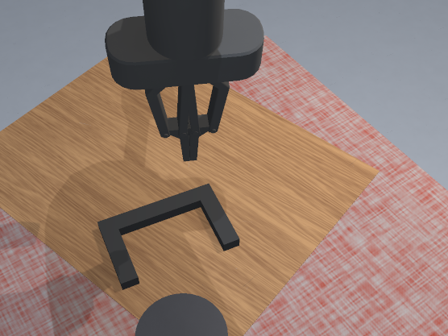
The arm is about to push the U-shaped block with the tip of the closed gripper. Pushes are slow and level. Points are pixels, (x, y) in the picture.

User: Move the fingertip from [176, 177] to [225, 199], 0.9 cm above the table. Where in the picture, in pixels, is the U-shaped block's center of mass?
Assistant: [164, 225]

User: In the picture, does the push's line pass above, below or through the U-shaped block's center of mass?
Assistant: Above it

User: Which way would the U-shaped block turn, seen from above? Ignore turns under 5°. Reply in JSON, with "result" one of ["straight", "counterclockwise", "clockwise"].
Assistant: {"result": "clockwise"}
